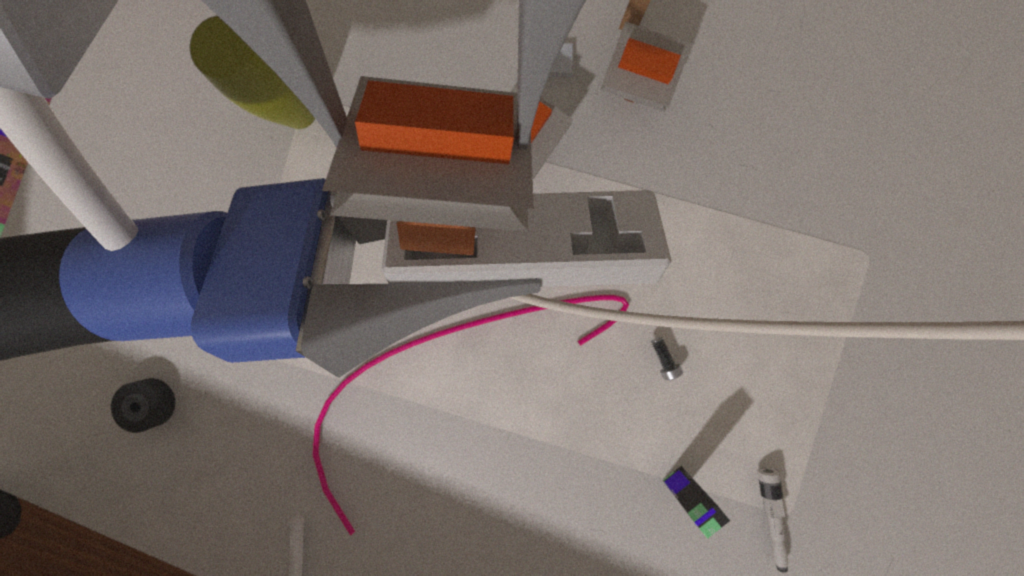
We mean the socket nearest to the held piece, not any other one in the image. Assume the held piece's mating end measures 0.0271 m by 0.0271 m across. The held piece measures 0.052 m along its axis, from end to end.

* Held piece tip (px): (440, 226)
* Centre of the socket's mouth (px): (441, 229)
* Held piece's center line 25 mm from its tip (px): (439, 178)
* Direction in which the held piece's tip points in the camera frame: [-0.11, 0.54, 0.83]
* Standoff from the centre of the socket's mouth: 5 mm
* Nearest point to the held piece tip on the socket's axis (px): (440, 221)
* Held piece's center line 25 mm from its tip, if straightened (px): (430, 182)
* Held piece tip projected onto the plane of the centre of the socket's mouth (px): (441, 233)
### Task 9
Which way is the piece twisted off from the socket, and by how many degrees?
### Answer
Clockwise, 3°
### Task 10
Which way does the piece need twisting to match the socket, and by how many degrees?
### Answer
Counterclockwise, 3°
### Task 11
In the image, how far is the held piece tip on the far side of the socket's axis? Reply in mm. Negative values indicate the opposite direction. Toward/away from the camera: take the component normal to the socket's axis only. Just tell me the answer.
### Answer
-2
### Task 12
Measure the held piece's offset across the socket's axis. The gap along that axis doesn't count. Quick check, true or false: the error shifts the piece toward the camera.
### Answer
True
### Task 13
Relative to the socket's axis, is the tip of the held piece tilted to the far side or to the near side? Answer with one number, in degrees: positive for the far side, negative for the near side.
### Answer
-3
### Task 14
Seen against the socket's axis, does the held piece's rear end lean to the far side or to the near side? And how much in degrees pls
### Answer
3° to the far side
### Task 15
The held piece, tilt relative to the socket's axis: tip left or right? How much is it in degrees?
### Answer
8° left
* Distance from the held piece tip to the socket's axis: 2 mm
